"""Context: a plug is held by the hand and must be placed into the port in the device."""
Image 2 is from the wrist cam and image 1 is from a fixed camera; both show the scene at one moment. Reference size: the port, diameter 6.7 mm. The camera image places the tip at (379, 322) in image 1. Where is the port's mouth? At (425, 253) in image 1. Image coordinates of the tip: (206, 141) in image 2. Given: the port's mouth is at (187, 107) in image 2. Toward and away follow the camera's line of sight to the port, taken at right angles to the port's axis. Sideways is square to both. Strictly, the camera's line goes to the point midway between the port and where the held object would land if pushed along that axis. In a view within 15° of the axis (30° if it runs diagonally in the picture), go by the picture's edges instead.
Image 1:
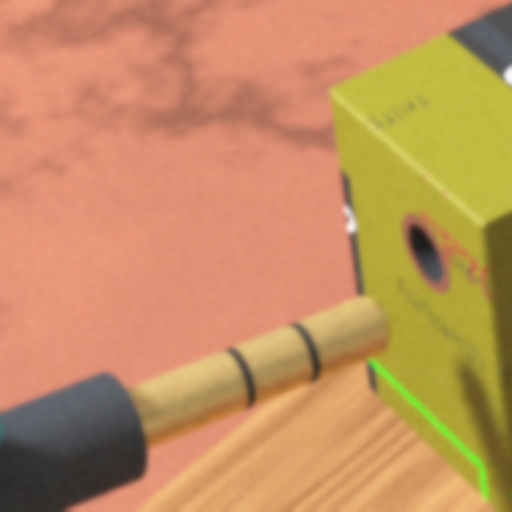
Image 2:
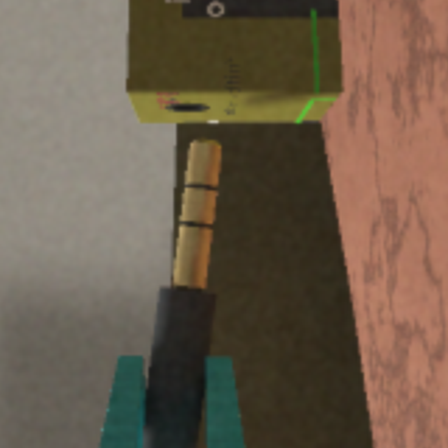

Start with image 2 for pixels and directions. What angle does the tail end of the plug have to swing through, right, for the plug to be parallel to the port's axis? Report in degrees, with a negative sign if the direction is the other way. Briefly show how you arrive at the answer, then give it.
Tip at (206, 141)
50 mm back along its center line: (175, 389)
If it were straight, that would be at (207, 391)
The difference has a component of 31.5 px left
At about 5.2 px/mm, that's 31.5 / 5.2 = 6.1 mm
Its tail end leans asin(6.1 / 50) = 7° that way, so its tip points right
=> 7
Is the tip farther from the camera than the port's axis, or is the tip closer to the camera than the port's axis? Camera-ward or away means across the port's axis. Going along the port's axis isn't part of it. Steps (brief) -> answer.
Image 2: tip at (206, 141), port at (187, 107)
Image 1: tip at (379, 322), port at (425, 253)
Let g be the gap along the axis, d the offset away from image 2's camera, and s the offset to the right in image 2
s ≈ 3.9 mm
In image 2 it looks 6.7 mm out along the axis: 0.98 g + 0.21 d = 6.7
In image 1 it looks 4.1 mm across the axis (down is positive): -0.68 d + 0.73 s = 4.1
Solving: g = 7.2 mm, d = -1.8 mm
=> closer
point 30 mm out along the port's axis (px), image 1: (173, 382)
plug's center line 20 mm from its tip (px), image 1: (209, 390)
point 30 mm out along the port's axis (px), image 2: (187, 254)
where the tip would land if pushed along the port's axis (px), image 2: (206, 105)
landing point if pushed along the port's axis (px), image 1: (439, 291)
